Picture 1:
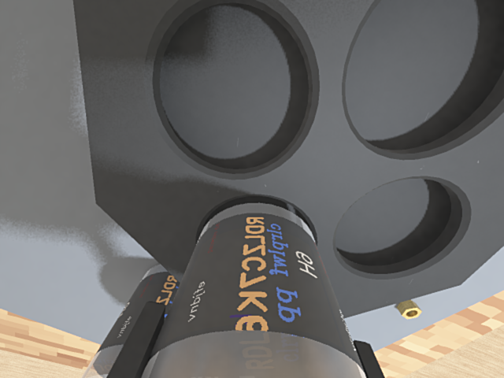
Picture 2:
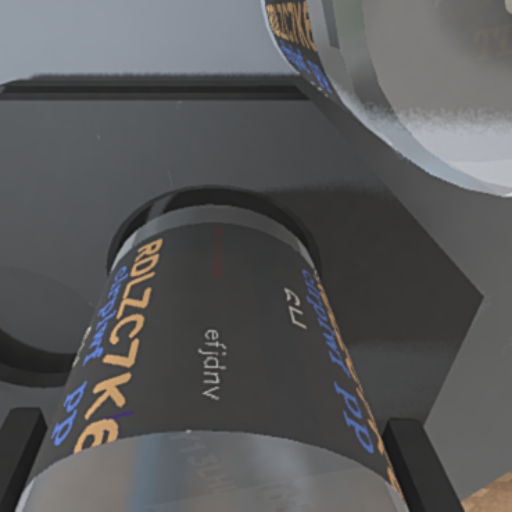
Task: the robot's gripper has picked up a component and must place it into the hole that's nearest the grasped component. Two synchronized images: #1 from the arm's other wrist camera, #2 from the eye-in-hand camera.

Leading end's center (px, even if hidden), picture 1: (256, 250)
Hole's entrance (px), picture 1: (256, 247)
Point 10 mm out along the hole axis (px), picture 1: (255, 262)
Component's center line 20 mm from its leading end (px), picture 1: (255, 284)
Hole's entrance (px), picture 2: (213, 279)
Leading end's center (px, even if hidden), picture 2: (213, 287)
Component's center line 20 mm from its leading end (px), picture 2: (212, 347)
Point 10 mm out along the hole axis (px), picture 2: (212, 305)
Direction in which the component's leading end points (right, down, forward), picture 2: [0.02, -0.44, 0.90]
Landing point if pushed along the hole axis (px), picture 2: (213, 281)
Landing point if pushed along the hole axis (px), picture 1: (256, 246)
